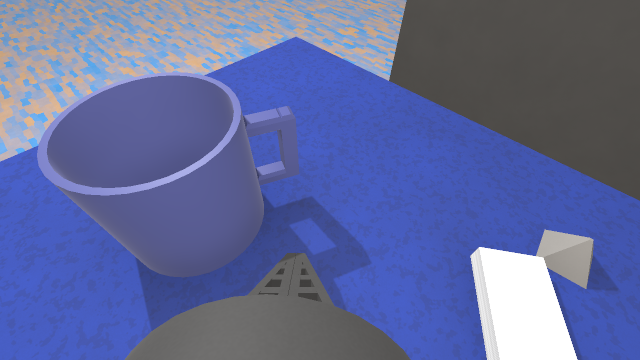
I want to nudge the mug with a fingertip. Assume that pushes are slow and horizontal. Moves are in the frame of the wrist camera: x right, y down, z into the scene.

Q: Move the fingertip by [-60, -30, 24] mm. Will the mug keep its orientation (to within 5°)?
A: No

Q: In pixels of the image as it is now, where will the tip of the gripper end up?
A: [196, 200]

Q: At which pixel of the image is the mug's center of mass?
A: [193, 182]
